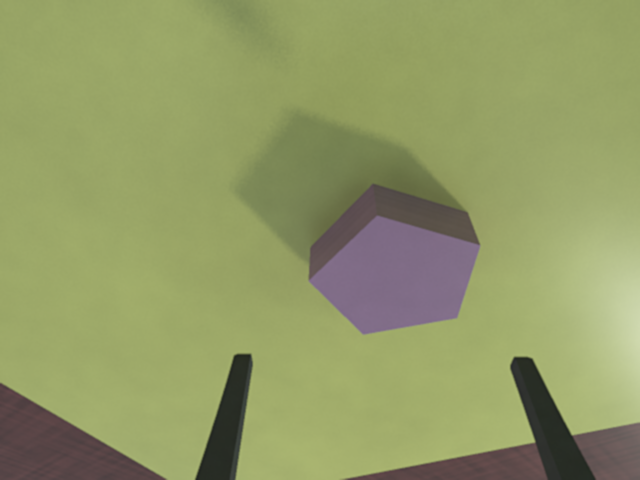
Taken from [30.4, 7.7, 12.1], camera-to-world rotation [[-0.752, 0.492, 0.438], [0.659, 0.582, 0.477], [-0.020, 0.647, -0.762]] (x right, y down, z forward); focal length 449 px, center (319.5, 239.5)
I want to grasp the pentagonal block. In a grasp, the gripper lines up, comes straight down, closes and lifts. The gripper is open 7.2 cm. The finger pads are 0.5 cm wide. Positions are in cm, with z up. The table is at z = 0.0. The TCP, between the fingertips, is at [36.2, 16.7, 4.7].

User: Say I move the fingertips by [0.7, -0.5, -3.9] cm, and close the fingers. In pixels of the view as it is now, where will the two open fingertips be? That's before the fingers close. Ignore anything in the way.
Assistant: [243, 263] and [451, 264]

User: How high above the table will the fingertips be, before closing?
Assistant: 0.7 cm

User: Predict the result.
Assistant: A finger hits the pentagonal block on the way in.
